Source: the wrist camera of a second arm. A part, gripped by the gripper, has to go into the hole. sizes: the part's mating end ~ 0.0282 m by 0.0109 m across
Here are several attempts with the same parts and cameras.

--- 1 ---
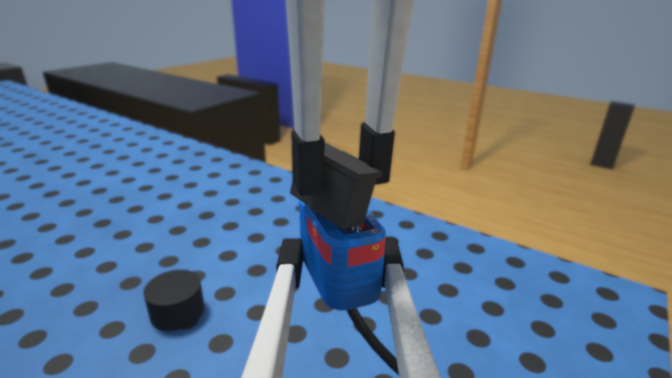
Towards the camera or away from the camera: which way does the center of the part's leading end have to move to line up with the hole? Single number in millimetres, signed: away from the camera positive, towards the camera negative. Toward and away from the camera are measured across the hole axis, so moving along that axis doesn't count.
2

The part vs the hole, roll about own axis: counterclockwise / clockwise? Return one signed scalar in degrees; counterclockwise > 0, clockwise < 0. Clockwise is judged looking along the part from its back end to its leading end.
22.9
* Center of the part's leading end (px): (325,208)
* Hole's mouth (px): (343,211)
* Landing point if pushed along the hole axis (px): (325,214)
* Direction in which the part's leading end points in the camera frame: [-0.23, 0.91, 0.35]
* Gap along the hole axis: 2 mm

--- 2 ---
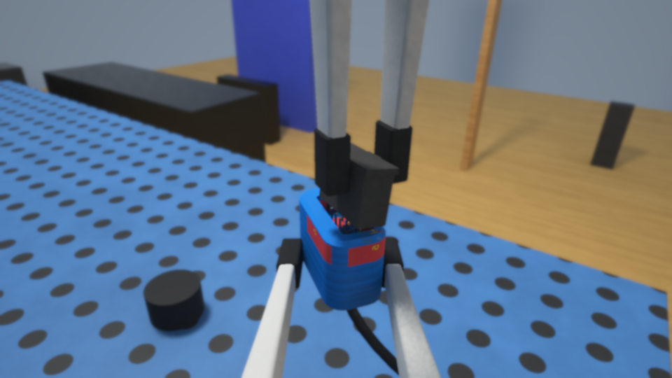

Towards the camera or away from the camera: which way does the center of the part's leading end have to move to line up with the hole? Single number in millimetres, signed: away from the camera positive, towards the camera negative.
6

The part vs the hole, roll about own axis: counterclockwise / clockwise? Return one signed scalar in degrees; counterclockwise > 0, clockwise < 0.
6.4
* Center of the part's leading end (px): (350,210)
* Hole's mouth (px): (343,211)
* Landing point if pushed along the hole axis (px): (349,219)
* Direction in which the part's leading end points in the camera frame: [-0.12, 0.93, 0.34]
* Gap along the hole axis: 4 mm

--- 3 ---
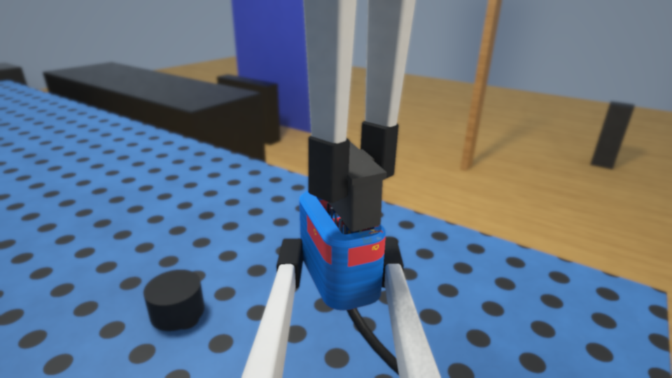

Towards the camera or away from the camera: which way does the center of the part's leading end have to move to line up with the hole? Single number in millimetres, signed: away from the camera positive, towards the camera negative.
2

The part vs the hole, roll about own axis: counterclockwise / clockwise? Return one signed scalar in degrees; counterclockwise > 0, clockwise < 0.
1.9
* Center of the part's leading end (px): (349,207)
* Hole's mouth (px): (343,211)
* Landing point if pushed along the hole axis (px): (348,213)
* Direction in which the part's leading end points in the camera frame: [0.01, 0.88, 0.48]
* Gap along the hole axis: 2 mm
